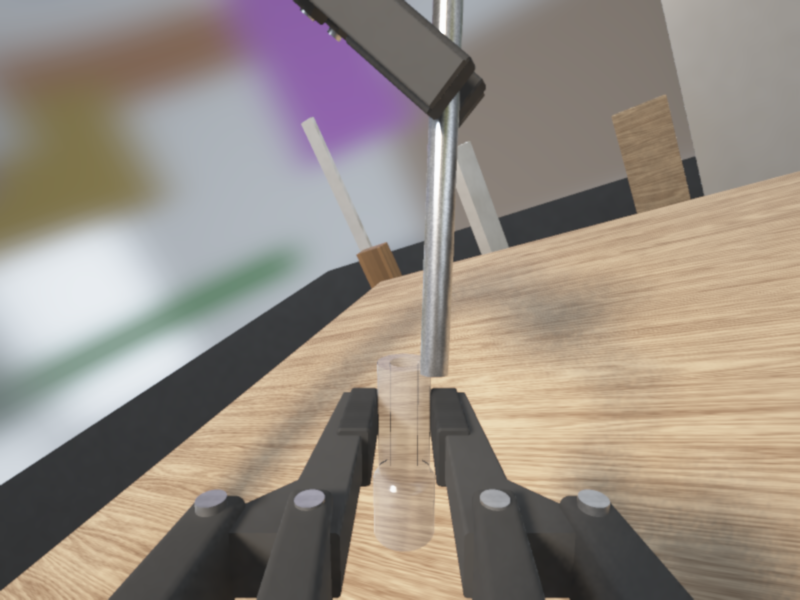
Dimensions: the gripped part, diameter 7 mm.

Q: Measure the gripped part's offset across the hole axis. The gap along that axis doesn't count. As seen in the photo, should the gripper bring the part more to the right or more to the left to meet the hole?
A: It should bring it more to the left.

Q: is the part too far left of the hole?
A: no

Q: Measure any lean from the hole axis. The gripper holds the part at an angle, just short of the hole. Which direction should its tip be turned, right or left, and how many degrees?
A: Right, 2 degrees

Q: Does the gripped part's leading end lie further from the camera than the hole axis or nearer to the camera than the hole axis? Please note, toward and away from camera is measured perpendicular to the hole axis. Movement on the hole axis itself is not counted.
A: Nearer

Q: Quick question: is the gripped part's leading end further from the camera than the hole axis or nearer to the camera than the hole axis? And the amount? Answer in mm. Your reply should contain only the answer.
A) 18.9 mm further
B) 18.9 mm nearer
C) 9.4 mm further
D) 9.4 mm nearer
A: D

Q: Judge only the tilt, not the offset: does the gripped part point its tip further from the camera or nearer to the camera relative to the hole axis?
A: Nearer

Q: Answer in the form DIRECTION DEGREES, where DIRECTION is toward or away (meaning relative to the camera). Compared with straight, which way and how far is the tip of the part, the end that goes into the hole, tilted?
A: toward 5

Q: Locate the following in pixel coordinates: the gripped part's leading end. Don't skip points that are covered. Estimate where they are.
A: [434, 373]

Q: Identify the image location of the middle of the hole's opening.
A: [404, 362]

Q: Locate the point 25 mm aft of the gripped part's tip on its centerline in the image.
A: [437, 271]

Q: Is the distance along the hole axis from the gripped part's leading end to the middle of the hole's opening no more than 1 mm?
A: Yes

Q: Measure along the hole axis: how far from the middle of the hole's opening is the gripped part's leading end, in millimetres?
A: 0.5 mm

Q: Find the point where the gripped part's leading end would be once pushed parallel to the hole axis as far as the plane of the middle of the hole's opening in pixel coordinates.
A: [434, 375]

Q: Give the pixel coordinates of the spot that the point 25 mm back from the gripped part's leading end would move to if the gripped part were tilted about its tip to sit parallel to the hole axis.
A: [435, 272]
